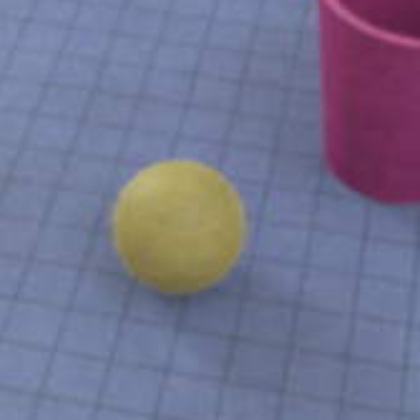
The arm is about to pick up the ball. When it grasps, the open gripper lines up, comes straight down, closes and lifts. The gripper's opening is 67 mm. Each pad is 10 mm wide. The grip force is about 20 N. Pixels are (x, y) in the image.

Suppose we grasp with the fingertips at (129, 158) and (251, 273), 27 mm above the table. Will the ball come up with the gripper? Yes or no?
Yes
